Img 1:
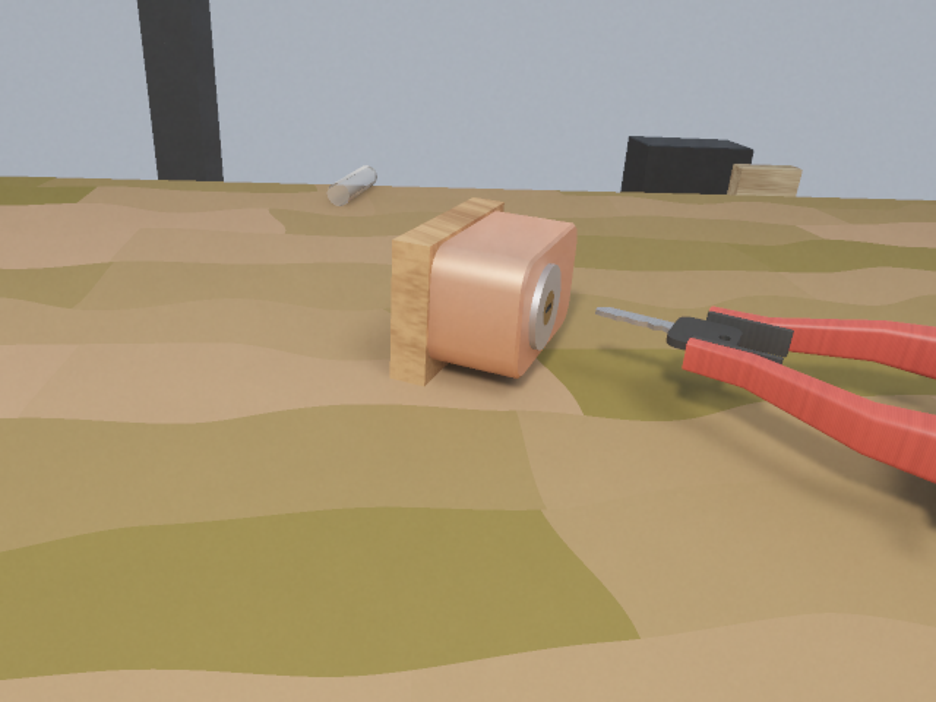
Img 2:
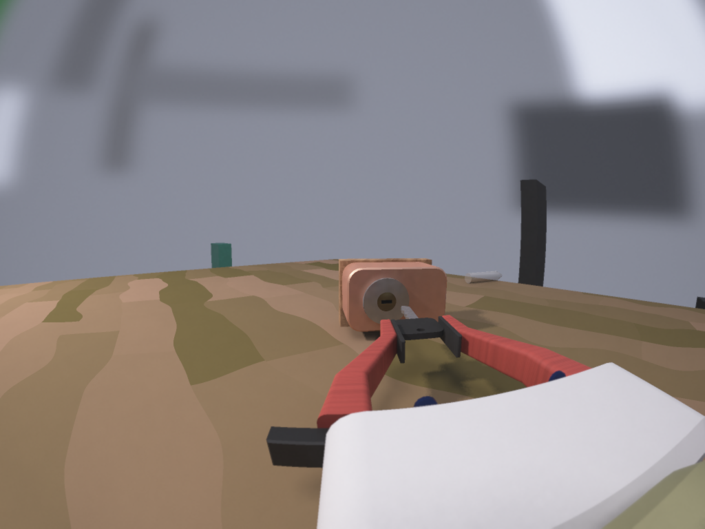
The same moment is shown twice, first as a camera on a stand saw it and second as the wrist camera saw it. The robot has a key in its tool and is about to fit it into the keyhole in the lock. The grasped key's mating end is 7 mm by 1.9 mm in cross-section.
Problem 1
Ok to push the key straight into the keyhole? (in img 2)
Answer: No. Tilt the key's back end 7° right, pivoting on its leading end. Roll it 2° clockwise, as seen from its back end. Move the key 6.2 mm left. Then slide it straight in.
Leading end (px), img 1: [596, 310]
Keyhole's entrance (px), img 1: [548, 307]
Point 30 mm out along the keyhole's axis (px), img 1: [631, 324]
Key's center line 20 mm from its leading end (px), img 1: [650, 323]
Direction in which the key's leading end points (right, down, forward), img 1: [-0.87, -0.26, 0.42]
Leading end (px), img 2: [403, 307]
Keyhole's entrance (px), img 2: [386, 301]
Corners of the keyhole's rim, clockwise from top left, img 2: [381, 300], [392, 299], [392, 303], [381, 303]
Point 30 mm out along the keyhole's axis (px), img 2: [400, 314]
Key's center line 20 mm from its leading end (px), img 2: [409, 317]
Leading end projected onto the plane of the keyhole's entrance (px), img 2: [395, 301]
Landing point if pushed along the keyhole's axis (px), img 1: [553, 302]
